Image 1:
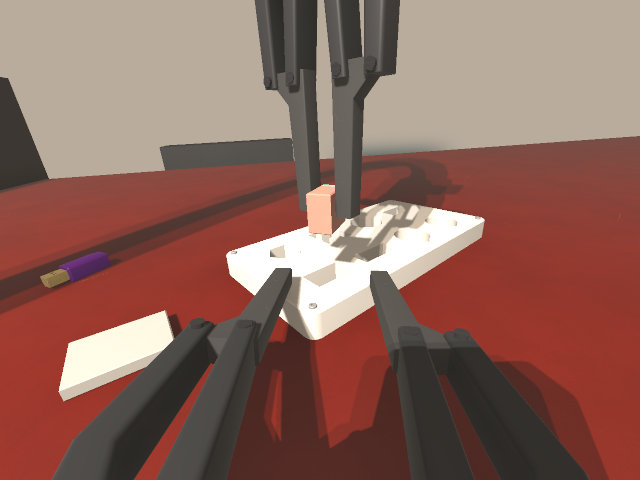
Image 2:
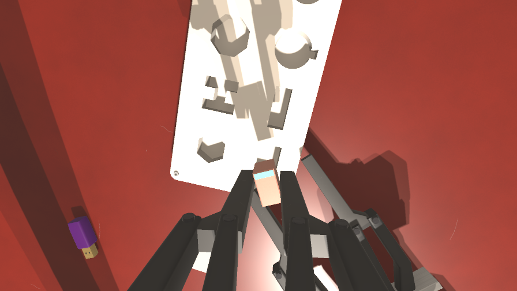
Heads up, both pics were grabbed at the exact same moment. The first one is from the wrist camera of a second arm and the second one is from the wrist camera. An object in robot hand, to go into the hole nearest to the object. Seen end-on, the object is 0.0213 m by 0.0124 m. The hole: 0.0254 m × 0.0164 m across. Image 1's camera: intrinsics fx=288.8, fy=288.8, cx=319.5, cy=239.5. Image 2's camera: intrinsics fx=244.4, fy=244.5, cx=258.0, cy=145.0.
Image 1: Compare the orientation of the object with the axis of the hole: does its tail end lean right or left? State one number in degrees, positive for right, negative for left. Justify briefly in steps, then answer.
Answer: Leading end at [327, 227]
20 mm back along its center line: [326, 189]
If it were straight, that would be at [326, 189]
The difference has a component of 0.0 px left
At about 2.01 px/mm, that's 0.0 / 2.01 = 0.0 mm
Its tail end leans asin(0.0 / 20) = 0° that way
Answer: 0

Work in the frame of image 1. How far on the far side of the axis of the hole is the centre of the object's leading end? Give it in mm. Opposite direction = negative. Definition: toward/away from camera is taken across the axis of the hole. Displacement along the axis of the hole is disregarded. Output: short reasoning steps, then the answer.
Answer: Image 1: leading end at [327, 227], hole at [328, 274]
Image 2: leading end at [268, 175], hole at [267, 161]
Let g be the gap along the axis, d the offset away from image 1's camera, and s the offset to the right in image 1
s ≈ 0.6 mm
In image 1 it looks 24.2 mm out along the axis: 0.87 g + 0.49 d = 24.2
In image 2 it looks 9.3 mm out along the axis: 0.3 g - 0.72 d - 0.63 s = 9.3
Solving: g = 28.7 mm, d = -1.5 mm
Answer: -1.5

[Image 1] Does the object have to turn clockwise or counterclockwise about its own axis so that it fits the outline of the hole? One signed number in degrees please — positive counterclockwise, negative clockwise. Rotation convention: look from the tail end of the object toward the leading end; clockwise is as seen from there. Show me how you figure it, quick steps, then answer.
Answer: Across its leading end, its midline runs from [317, 226] to [338, 228]
Matched to the hole, that would run from [320, 225] to [335, 229]
So it's rolled about 28° counterclockwise
Answer: -28

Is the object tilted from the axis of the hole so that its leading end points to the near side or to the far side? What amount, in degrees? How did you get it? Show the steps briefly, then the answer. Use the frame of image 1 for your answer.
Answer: If it were straight, the object would be seen about 70° from end-on
It's seen about 70° from end-on
Its tail end leans 70 - 70 = 0°
Answer: 0°

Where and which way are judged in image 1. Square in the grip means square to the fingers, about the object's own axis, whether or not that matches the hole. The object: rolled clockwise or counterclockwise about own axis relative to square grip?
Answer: counterclockwise
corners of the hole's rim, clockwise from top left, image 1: [302, 276], [335, 262], [354, 271], [321, 288]
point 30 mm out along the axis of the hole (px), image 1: [326, 223]
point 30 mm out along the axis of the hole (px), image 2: [266, 175]
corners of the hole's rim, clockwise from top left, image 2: [260, 143], [281, 147], [274, 178], [253, 174]
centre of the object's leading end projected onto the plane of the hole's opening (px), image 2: [269, 162]
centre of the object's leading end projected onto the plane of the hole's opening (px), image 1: [329, 275]

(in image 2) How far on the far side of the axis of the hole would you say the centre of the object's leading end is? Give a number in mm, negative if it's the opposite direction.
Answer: 0.8

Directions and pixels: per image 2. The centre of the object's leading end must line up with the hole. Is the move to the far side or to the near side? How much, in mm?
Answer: near side, 0.8 mm

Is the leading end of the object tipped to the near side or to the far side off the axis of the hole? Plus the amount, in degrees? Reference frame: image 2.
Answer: 0°
